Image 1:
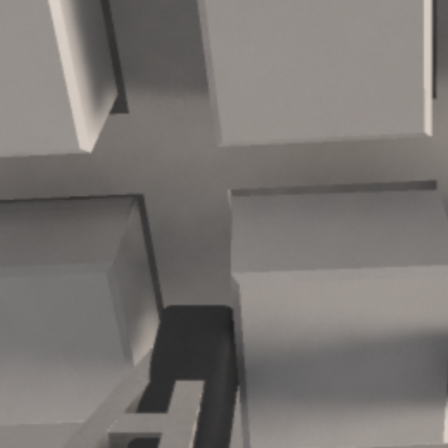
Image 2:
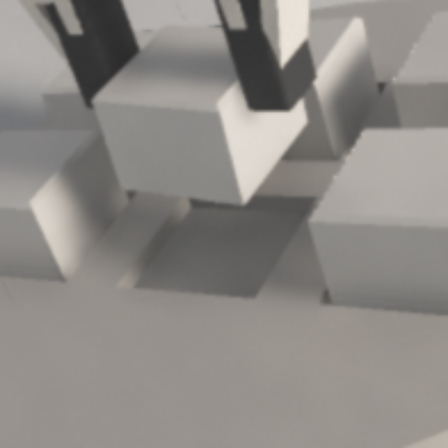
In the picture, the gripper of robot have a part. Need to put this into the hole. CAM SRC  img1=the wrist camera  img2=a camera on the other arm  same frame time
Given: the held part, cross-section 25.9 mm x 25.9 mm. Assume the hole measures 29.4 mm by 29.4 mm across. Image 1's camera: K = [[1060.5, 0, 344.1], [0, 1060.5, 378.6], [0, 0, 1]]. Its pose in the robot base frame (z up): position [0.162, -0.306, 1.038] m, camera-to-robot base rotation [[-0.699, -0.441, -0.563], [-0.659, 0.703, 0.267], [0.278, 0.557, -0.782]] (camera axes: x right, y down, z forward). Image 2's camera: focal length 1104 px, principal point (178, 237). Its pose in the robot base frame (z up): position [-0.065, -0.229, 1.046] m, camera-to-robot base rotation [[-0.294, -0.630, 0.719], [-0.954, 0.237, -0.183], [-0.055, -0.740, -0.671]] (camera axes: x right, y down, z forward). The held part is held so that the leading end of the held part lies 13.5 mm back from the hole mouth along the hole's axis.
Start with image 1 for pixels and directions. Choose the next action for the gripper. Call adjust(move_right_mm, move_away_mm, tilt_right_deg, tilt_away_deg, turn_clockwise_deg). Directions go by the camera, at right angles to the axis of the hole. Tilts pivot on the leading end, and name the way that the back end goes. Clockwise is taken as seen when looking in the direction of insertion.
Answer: adjust(0.2, 7.6, -4, 0, -3)
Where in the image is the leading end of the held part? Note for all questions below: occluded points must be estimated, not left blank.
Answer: (336, 278)
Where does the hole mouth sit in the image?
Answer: (337, 275)
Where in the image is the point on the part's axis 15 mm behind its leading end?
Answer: (344, 341)
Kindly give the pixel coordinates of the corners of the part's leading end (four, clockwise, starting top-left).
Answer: (240, 199), (429, 193), (421, 348), (250, 356)
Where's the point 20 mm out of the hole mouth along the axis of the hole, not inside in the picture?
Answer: (336, 352)
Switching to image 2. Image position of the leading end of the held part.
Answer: (215, 159)
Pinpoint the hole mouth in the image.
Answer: (217, 241)
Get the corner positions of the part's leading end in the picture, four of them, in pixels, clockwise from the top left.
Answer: (192, 118), (301, 128), (242, 205), (129, 189)
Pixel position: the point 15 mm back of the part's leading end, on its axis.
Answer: (197, 89)
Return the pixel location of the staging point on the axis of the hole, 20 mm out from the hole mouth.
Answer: (185, 153)
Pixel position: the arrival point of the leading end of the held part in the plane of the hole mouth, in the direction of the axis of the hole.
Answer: (235, 217)
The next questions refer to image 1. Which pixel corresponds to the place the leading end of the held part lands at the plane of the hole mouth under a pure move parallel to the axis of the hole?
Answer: (336, 230)
